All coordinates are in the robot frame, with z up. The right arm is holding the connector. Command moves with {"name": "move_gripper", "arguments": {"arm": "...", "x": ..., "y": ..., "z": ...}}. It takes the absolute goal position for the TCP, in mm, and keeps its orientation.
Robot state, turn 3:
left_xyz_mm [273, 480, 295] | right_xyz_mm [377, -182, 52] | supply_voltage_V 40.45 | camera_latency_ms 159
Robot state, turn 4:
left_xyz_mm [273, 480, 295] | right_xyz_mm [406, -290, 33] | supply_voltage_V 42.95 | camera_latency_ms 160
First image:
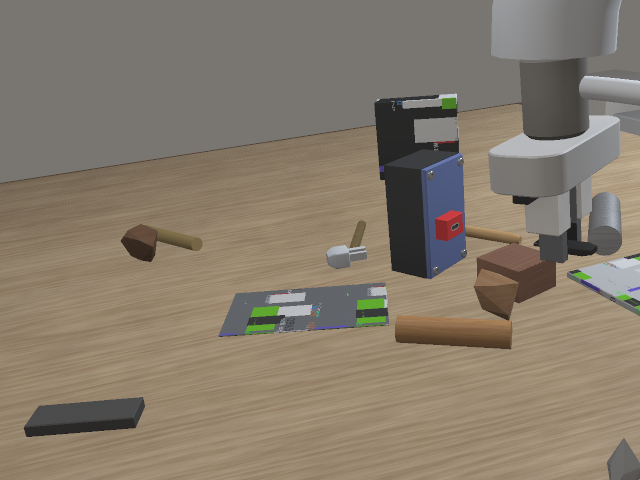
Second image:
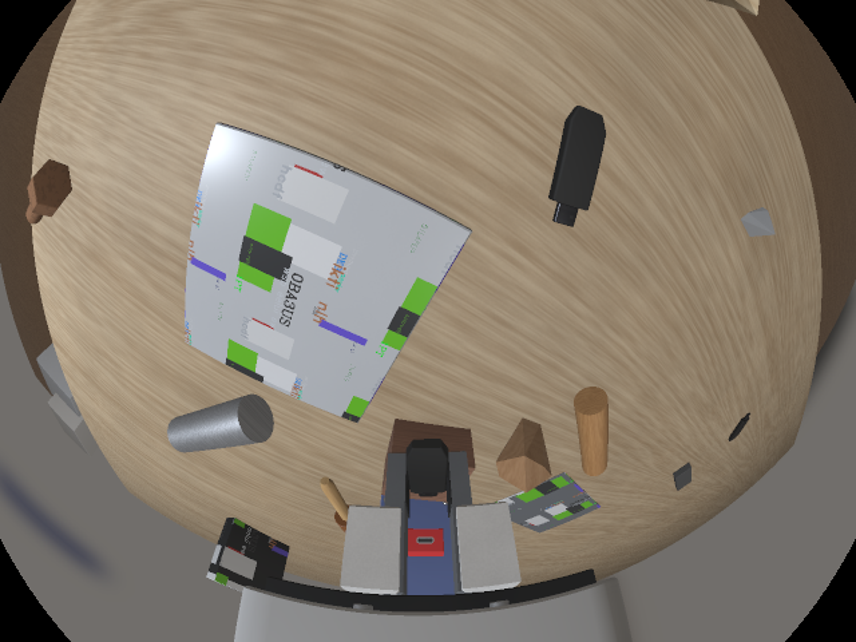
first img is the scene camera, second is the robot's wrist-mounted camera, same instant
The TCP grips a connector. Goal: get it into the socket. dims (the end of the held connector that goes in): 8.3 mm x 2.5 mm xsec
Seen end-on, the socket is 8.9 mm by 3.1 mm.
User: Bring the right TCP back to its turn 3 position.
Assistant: {"name": "move_gripper", "arguments": {"arm": "right", "x": 377, "y": -182, "z": 52}}
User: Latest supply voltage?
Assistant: 42.95 V
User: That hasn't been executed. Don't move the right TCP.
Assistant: {"name": "move_gripper", "arguments": {"arm": "right", "x": 406, "y": -290, "z": 33}}
